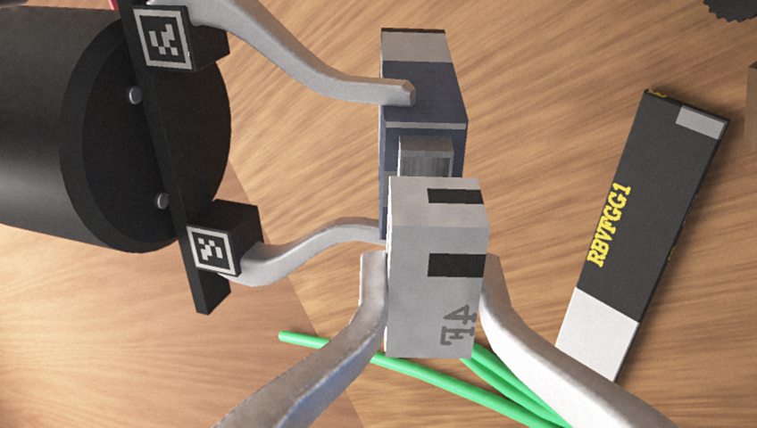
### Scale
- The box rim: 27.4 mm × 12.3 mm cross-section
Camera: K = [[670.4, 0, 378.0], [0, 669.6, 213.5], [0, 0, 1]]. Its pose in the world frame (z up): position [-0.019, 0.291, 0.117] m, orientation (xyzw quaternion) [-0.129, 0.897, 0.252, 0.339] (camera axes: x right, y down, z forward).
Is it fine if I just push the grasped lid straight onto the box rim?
Yes. It's lined up and straight, so push it straight on.
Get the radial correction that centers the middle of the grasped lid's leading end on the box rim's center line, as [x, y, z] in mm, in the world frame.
[0.0, 0.0, 0.0]
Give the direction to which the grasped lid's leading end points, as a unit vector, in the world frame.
[0.68, 0.00, -0.74]
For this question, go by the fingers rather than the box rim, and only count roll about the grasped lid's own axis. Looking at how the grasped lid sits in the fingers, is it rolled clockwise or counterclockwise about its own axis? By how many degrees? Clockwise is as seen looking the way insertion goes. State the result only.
0°
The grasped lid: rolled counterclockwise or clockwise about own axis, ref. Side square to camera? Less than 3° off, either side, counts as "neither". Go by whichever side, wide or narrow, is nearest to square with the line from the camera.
Clockwise
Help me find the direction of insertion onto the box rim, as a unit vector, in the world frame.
[0.68, 0.00, -0.74]
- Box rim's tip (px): (423, 201)
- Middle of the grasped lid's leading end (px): (427, 241)
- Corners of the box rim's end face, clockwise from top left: (400, 150), (454, 151), (444, 248), (395, 247)
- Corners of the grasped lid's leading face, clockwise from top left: (389, 175), (477, 177), (461, 301), (384, 299)
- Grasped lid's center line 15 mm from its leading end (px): (432, 284)
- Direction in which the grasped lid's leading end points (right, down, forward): [0.00, -0.54, 0.84]
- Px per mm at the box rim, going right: 4.2
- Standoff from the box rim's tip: 0.017 m
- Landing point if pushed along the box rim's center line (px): (423, 201)
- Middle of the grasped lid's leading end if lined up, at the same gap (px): (427, 241)
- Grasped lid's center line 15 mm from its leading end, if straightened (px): (432, 284)
